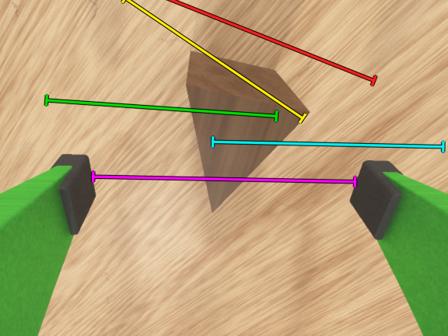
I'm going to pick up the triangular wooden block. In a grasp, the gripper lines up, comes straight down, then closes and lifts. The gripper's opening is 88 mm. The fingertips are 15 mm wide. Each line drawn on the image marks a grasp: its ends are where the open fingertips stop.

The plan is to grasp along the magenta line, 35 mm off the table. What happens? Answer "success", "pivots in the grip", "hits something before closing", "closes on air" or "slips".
success
